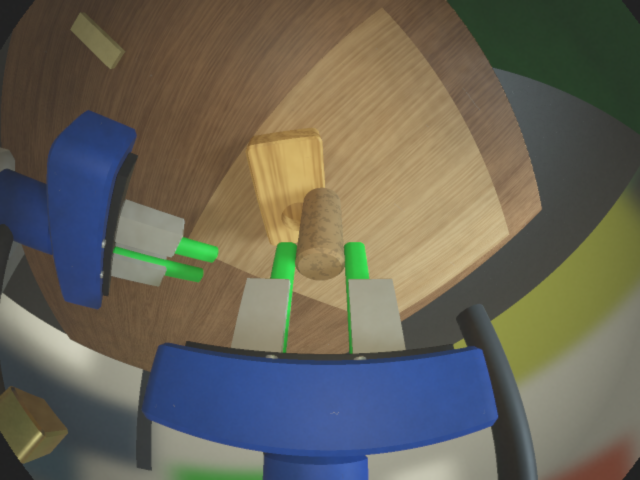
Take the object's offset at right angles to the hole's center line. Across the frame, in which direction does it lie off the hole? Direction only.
right

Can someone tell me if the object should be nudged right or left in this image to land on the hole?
It should be nudged left.

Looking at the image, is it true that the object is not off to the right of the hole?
No

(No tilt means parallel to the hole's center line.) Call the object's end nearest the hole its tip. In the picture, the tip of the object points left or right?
right

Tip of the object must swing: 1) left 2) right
1

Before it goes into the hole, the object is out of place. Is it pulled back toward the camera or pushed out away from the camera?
Pulled back

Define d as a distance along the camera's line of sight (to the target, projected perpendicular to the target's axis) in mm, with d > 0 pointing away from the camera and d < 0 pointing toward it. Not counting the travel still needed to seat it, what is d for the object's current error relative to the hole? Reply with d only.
-13
